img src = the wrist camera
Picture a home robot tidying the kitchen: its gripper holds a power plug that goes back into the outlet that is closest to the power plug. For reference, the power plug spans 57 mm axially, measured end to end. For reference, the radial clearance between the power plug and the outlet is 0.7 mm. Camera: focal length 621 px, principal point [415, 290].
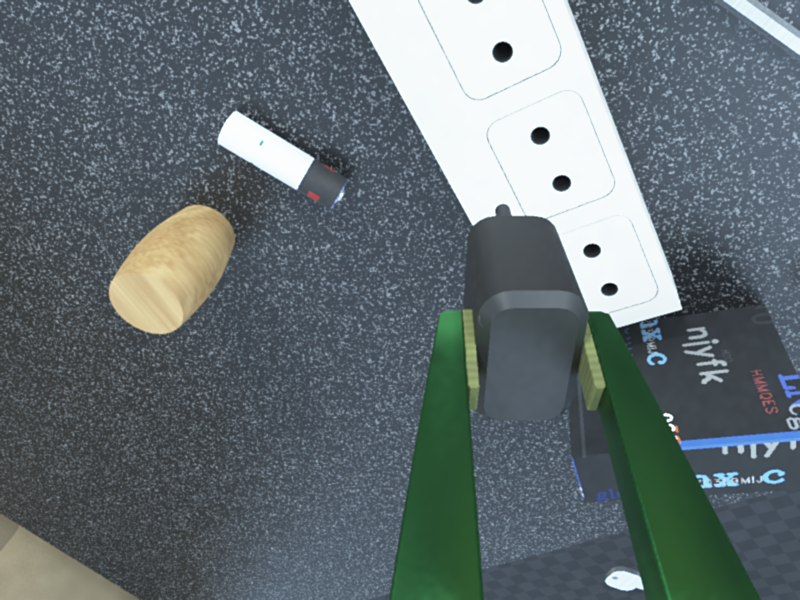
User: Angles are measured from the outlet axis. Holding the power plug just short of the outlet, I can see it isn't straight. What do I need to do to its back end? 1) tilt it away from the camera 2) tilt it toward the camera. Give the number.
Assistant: 1
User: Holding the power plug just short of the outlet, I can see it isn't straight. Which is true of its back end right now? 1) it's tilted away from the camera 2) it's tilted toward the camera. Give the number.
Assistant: 2
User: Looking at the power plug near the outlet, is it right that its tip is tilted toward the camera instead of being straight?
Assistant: No
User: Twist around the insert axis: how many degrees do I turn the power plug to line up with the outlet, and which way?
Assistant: 29°, counterclockwise
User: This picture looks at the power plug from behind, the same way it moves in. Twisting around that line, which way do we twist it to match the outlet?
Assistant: Counterclockwise.
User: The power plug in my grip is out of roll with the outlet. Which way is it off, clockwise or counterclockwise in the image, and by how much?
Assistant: Clockwise, by 29°.
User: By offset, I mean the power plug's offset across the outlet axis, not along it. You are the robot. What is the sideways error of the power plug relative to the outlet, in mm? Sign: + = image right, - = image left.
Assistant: -15.1 mm
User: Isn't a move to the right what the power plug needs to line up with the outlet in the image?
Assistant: Yes
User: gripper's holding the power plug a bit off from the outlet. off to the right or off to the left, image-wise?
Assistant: to the left
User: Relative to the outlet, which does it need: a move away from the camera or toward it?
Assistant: toward
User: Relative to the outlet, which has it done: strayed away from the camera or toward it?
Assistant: away
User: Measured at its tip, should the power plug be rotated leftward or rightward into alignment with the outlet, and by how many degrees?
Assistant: Rightward, 9°
